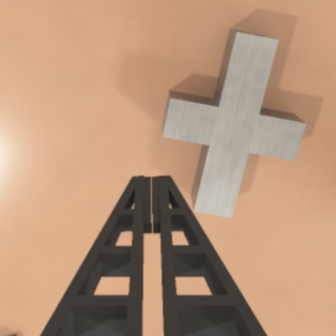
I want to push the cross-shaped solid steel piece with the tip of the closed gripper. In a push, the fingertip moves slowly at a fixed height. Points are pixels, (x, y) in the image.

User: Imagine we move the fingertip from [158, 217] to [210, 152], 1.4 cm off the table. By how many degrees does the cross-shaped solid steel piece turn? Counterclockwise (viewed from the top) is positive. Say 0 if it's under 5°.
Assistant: 13
